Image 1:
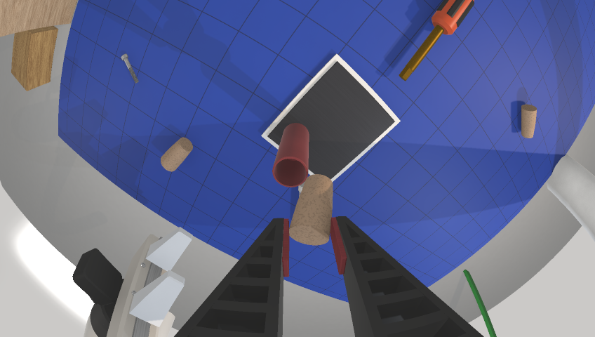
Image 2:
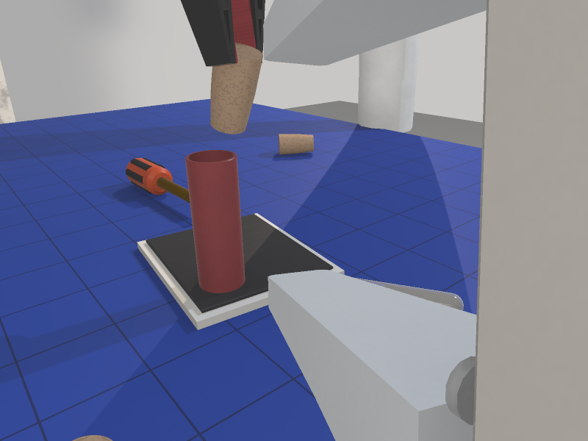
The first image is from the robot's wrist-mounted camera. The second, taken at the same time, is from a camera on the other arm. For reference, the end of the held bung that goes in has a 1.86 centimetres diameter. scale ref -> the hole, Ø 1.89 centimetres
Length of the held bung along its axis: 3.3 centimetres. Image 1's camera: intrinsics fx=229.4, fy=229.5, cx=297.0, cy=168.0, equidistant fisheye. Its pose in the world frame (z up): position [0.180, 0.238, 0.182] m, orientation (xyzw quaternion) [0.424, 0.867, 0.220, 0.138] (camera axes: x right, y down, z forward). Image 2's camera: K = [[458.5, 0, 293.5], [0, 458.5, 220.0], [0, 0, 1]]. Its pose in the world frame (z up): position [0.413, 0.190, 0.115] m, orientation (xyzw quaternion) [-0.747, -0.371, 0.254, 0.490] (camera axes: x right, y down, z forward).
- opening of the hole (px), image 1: (290, 172)
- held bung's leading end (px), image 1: (319, 183)
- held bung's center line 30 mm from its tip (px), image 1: (309, 230)
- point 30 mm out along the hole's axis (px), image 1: (285, 204)
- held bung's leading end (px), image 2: (228, 125)
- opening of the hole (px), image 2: (211, 155)
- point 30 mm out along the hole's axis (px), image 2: (204, 81)
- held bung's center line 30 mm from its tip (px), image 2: (237, 58)
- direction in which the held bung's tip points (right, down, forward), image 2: [-0.21, 0.78, 0.59]
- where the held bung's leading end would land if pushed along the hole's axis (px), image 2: (229, 146)
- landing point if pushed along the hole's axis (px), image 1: (318, 174)
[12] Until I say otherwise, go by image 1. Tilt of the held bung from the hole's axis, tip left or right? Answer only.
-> right
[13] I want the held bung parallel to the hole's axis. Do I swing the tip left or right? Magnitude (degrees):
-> left, 9 deg
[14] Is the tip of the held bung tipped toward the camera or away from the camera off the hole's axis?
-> toward
